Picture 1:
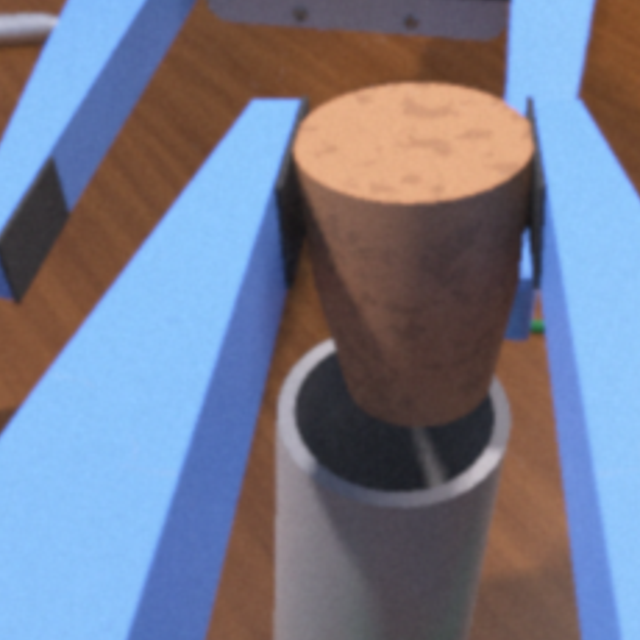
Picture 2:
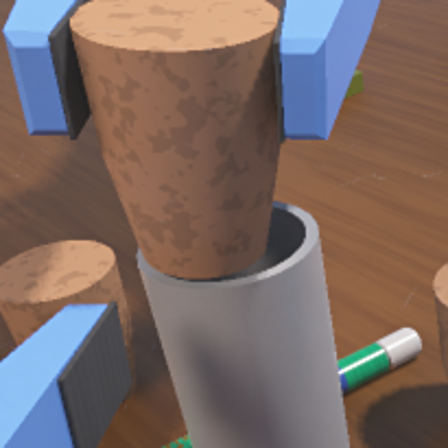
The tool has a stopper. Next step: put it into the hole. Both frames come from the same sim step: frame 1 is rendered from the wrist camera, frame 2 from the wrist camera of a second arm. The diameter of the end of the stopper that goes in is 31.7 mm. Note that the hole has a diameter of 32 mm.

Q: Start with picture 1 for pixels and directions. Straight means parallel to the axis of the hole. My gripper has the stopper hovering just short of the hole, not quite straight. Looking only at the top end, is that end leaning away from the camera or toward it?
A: Away from the camera.
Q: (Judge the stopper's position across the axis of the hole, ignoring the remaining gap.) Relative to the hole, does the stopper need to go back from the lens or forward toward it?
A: Forward toward the lens, 5.9 mm.
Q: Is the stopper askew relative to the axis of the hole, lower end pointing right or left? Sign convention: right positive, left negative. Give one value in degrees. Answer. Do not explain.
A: 6
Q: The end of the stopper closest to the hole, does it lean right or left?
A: It leans right.
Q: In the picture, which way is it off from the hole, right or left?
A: right
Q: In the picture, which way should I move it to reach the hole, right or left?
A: left
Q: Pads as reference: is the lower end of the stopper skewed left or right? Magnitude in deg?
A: 0 degrees
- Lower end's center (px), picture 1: (419, 371)
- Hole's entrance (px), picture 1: (395, 407)
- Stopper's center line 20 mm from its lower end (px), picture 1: (417, 273)
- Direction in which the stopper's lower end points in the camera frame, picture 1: [0.00, 0.87, 0.49]
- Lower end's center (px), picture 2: (205, 244)
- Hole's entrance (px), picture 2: (228, 240)
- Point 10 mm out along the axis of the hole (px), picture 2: (218, 196)
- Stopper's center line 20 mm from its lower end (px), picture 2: (193, 150)
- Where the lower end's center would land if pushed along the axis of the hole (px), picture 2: (208, 256)
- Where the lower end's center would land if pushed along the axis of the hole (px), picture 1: (418, 382)
